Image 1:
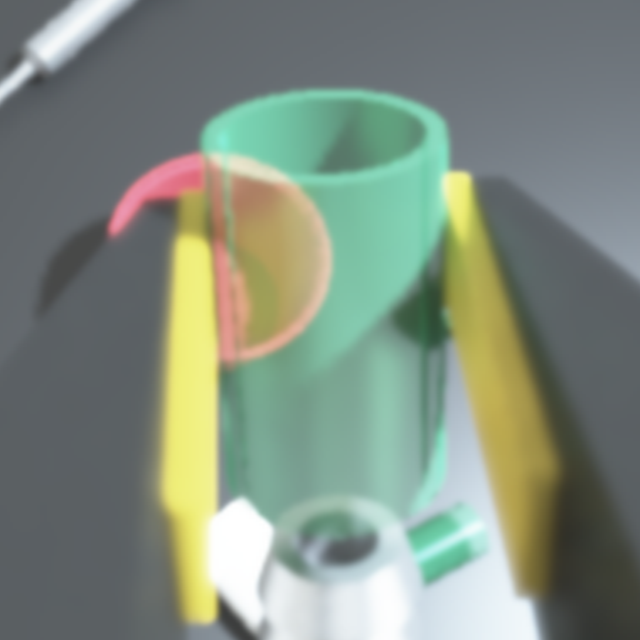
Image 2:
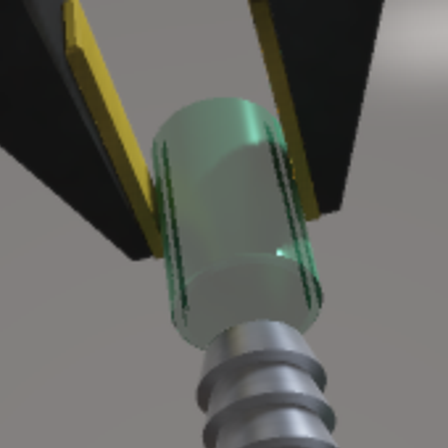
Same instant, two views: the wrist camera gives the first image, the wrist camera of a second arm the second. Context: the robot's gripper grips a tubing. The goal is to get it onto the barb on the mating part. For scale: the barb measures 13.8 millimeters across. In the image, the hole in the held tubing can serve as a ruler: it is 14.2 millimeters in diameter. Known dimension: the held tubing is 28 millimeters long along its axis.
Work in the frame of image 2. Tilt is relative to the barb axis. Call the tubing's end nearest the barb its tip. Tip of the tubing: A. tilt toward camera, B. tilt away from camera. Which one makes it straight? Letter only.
B
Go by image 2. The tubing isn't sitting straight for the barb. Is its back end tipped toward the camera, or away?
Away
